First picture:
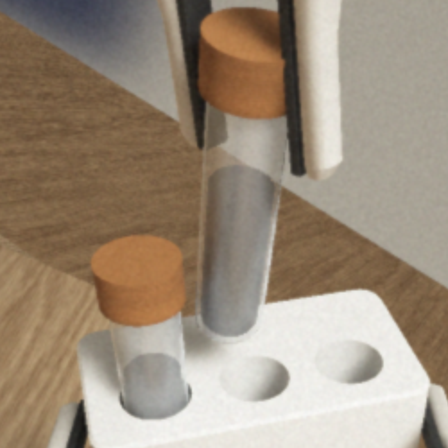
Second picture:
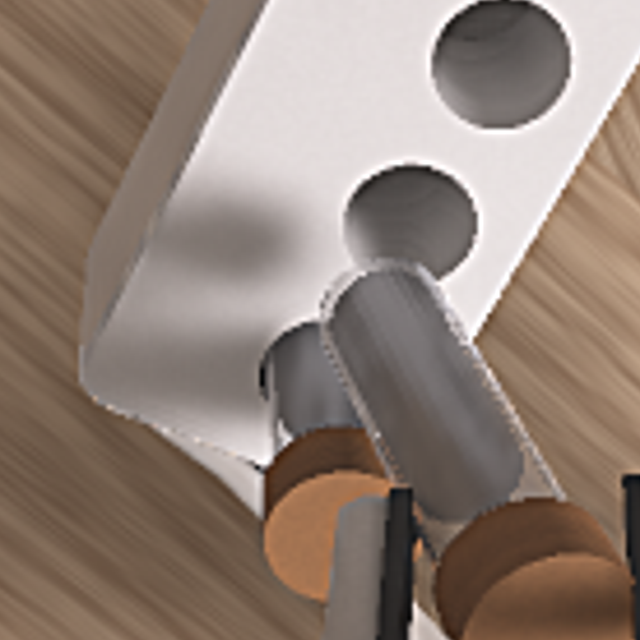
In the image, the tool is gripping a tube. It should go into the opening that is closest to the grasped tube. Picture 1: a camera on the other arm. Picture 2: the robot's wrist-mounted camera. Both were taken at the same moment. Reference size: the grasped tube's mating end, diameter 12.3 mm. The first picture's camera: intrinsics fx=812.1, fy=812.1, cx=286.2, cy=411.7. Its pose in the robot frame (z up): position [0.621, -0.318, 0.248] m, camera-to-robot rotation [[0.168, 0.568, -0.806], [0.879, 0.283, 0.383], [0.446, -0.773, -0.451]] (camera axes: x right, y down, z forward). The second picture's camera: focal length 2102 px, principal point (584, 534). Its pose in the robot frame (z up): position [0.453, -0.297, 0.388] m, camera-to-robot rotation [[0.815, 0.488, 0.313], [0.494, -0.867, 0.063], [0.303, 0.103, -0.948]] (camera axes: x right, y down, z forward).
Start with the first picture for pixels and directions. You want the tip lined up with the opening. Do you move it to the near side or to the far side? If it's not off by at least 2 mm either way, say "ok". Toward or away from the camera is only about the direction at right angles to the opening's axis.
ok
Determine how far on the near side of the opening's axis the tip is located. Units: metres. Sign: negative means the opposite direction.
-0.0016
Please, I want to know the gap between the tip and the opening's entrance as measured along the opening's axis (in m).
0.0126 m
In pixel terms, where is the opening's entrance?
(254, 377)
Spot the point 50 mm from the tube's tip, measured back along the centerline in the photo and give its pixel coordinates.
(253, 61)
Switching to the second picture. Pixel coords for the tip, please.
(379, 309)
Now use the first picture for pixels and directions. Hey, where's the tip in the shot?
(228, 321)
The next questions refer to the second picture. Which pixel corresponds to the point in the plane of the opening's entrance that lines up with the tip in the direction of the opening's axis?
(369, 250)
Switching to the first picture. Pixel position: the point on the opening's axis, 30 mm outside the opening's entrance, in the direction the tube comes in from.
(251, 243)
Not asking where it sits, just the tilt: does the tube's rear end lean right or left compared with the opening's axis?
right
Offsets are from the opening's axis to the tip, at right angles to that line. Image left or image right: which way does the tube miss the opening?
Image left
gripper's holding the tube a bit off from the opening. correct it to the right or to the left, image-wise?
to the right
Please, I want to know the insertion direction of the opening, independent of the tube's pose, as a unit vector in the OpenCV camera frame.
[-0.01, 0.72, 0.69]
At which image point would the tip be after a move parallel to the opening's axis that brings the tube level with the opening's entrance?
(230, 373)
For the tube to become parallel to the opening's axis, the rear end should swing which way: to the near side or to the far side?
far side
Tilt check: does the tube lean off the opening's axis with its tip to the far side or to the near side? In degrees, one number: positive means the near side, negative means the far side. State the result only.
-8
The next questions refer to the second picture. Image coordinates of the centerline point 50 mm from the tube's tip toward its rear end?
(538, 605)
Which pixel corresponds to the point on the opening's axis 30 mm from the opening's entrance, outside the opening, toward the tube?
(440, 375)
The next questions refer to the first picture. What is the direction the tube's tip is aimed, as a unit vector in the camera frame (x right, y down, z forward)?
[-0.13, 0.63, 0.77]
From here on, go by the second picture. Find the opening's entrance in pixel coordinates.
(410, 226)
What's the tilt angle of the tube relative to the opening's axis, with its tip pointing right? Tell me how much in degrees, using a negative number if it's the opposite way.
-10
